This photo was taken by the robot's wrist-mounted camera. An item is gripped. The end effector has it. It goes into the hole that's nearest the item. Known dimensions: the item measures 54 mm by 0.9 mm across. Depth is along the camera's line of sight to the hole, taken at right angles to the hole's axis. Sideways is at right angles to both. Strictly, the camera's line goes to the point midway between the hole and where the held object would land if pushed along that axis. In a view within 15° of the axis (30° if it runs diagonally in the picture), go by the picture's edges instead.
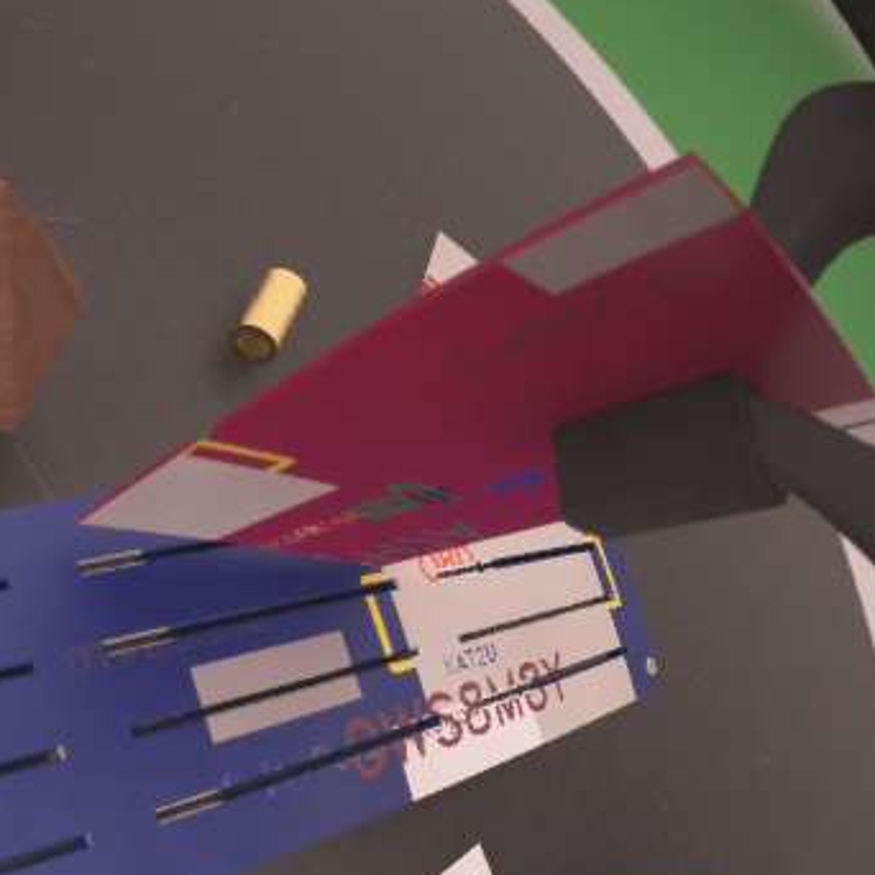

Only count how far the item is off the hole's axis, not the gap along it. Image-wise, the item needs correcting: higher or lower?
Higher
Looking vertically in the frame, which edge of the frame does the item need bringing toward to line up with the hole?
The top edge
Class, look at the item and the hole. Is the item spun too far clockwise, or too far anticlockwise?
clockwise
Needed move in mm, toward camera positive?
-2.3 mm
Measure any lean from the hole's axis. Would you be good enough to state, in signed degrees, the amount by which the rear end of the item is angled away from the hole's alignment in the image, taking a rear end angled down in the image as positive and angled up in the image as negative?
+10°
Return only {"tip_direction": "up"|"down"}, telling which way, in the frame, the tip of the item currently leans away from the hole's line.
{"tip_direction": "up"}
